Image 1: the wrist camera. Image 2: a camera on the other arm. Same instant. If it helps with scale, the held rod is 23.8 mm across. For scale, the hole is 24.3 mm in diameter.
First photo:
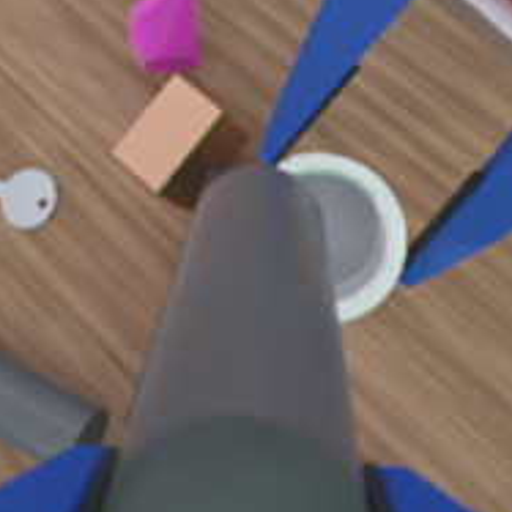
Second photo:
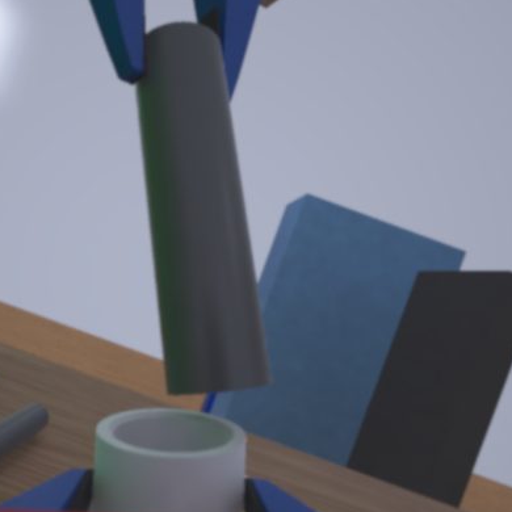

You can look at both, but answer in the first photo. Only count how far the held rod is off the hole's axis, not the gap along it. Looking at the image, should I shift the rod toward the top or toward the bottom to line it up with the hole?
Shift it toward the bottom of the image.
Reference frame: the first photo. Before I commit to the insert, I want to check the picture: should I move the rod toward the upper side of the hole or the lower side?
Move it toward the lower side in the picture.
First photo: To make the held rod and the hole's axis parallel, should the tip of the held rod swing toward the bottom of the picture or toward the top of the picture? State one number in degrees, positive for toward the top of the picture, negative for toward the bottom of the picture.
-13
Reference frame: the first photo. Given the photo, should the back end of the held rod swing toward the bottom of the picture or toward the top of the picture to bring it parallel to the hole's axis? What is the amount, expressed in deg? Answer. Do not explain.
Up, 13°
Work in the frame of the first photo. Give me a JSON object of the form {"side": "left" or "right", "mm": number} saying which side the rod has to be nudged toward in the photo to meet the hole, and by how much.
{"side": "right", "mm": 11.6}
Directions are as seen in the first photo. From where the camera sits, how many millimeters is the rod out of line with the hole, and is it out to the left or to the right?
11.6 mm, to the left
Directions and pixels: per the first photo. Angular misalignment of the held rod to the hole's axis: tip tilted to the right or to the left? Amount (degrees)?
Left, 1°
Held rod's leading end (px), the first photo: (258, 228)
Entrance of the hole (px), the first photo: (322, 238)
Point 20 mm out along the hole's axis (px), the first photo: (325, 250)
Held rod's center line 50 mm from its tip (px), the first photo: (249, 354)
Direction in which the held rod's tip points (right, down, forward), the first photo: [0.05, -0.11, 0.99]
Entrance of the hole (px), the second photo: (171, 428)
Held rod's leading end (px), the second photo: (219, 388)
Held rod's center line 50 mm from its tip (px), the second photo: (192, 182)
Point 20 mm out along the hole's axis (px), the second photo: (175, 334)
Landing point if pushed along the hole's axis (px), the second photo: (217, 423)
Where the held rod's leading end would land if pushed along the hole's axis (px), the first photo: (260, 224)
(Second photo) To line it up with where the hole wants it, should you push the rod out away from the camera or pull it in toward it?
Pull in
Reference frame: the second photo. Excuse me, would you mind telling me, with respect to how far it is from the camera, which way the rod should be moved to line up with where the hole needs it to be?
Nearer the camera
